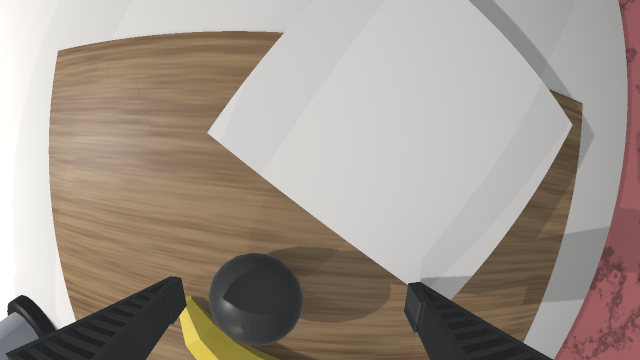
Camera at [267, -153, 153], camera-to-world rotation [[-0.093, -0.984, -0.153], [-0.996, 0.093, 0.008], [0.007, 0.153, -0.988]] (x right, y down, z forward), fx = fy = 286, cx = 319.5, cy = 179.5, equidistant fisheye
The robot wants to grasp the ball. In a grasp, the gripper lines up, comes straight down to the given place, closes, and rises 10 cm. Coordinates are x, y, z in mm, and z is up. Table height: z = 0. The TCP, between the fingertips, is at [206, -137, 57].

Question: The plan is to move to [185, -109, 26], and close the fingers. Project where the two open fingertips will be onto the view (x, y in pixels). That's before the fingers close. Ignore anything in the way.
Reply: [174, 295] and [337, 306]

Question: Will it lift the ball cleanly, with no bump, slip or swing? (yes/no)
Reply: yes

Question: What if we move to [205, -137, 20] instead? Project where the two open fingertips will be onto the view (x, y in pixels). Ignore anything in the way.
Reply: [212, 259] and [386, 262]

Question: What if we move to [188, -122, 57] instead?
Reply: [168, 322] and [371, 334]

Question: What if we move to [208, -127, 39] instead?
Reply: [181, 269] and [374, 276]

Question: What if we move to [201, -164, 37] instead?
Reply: [256, 278] and [447, 274]

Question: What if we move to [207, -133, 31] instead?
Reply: [198, 264] and [384, 269]

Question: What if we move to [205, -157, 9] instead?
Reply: [254, 248] and [417, 247]
